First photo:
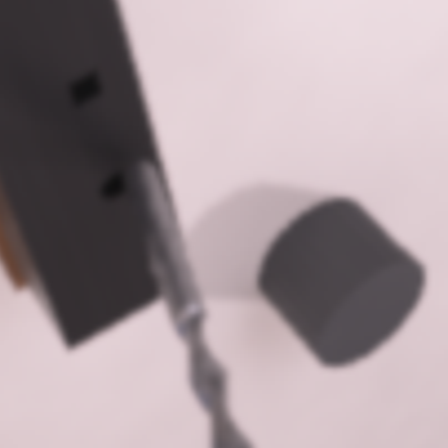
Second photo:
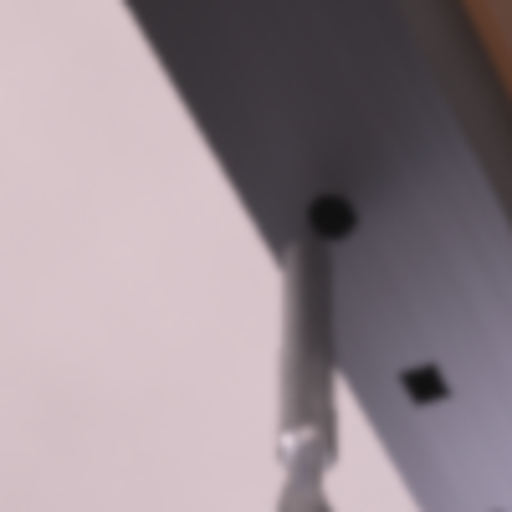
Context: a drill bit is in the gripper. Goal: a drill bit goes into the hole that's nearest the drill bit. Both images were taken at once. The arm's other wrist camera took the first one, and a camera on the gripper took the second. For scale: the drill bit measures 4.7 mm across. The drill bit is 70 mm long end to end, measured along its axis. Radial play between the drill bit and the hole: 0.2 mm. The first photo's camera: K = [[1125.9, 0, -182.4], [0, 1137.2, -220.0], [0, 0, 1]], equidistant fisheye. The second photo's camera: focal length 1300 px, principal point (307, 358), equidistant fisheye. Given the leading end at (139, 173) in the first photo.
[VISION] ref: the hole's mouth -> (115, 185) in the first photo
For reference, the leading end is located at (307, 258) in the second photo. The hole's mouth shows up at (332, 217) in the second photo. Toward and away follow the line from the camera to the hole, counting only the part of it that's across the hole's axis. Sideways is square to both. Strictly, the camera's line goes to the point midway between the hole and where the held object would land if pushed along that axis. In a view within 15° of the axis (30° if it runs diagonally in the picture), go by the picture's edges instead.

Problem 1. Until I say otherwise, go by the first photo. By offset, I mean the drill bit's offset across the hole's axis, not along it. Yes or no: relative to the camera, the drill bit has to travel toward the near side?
No
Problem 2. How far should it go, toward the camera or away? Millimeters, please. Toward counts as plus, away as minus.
-1 mm
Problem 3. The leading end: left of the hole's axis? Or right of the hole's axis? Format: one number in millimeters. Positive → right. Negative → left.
+4
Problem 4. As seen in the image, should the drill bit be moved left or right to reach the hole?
Left
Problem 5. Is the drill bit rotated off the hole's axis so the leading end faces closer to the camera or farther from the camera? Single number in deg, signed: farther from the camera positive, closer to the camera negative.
+11
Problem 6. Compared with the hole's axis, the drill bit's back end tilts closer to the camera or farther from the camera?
closer
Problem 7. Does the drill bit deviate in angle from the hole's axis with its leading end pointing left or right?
right
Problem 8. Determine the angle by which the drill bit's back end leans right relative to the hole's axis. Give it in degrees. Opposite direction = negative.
-13
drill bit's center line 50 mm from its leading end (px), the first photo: (227, 432)
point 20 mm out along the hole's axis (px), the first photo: (182, 270)
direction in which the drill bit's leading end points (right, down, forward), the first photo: [0.03, -0.30, 0.95]
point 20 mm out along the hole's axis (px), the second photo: (267, 324)
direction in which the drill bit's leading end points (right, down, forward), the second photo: [0.00, -0.55, 0.84]
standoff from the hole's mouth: 2 mm
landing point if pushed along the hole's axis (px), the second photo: (313, 247)
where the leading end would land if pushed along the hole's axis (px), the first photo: (132, 164)
